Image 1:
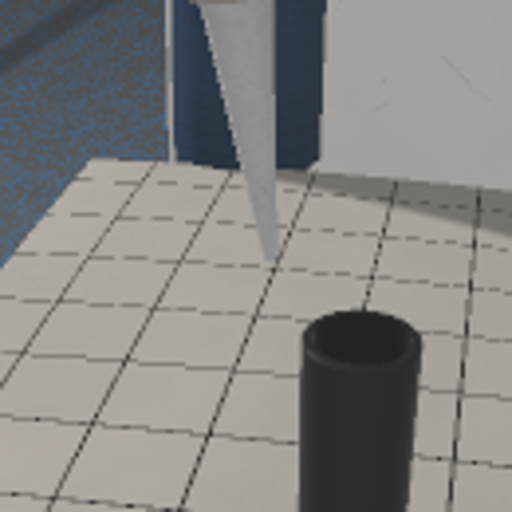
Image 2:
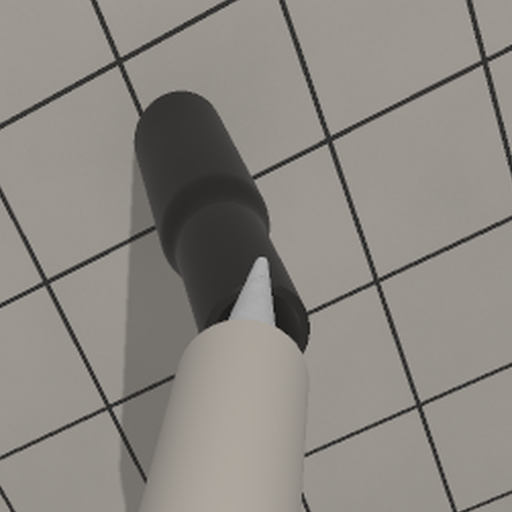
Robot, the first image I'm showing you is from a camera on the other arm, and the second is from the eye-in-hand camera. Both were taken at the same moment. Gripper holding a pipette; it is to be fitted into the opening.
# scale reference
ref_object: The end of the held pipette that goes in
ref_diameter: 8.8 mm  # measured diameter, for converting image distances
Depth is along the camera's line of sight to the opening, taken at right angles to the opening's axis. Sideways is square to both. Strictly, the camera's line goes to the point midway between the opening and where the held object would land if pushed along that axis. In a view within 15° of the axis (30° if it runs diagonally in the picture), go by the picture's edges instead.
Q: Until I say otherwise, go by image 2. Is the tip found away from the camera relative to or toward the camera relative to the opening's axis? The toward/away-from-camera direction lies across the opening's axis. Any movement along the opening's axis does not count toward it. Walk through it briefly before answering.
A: Image 2: tip at (261,263), opening at (256,336)
Image 1: tip at (271,258), opening at (362,338)
Let g be the gap along the axis, d the offset away from image 2's camera, and s the offset to the right in image 2
s ≈ 4.6 mm
In image 2 it looks -8.7 mm out along the axis: 0.39 g + 0.92 d - 0.03 s = -8.7
In image 1 it looks 9.9 mm out along the axis: 0.86 g - 0.04 d + 0.51 s = 9.9
Solving: g = 8.2 mm, d = -12.8 mm
=> Toward

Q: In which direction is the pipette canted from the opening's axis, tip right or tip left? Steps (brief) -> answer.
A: Tip at (261,263)
50 mm back along its center line: (235,417)
If it were straight, that would be at (332,417)
The difference has a component of 88.9 px left
At about 9.66 px/mm, that's 88.9 / 9.66 = 9.2 mm
Its tail end leans asin(9.2 / 50) = 11° that way, so its tip points right
=> Right
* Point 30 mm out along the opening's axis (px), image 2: (290,422)
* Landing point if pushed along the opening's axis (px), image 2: (252,244)
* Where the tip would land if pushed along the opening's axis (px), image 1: (270,313)
